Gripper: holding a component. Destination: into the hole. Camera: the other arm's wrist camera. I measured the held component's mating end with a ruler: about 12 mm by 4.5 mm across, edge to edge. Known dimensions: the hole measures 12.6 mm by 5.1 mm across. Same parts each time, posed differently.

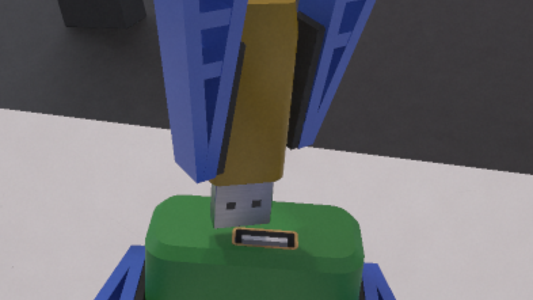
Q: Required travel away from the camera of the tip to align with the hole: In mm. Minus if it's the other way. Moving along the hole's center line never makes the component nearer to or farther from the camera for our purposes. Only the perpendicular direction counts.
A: -0.7

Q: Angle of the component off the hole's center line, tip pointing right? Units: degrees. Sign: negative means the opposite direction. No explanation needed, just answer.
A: -0.8
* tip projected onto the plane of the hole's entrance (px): (239, 234)

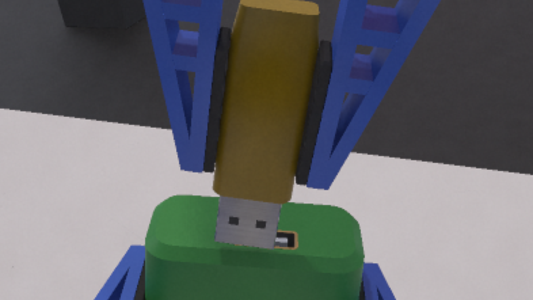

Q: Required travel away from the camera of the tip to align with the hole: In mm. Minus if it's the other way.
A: +5.5

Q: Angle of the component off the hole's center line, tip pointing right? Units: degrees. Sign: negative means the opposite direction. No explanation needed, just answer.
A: -4.2
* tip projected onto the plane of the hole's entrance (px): (243, 253)

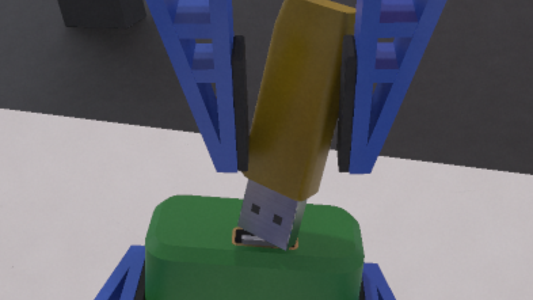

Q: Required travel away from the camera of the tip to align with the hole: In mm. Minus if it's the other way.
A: +1.5

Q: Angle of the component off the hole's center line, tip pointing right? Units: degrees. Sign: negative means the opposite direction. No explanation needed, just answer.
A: -8.6
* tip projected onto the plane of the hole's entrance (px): (265, 242)

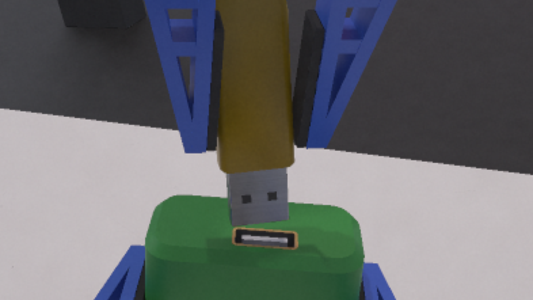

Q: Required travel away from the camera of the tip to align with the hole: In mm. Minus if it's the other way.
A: -0.1

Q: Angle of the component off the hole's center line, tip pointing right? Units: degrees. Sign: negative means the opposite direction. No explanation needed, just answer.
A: +6.9
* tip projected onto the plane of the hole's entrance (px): (257, 237)

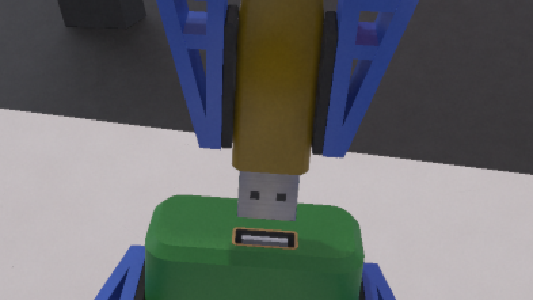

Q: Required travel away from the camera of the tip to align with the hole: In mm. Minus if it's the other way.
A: -0.1

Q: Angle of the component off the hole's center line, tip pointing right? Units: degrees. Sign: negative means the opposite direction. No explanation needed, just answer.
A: 0.0
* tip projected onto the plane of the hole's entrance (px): (264, 237)
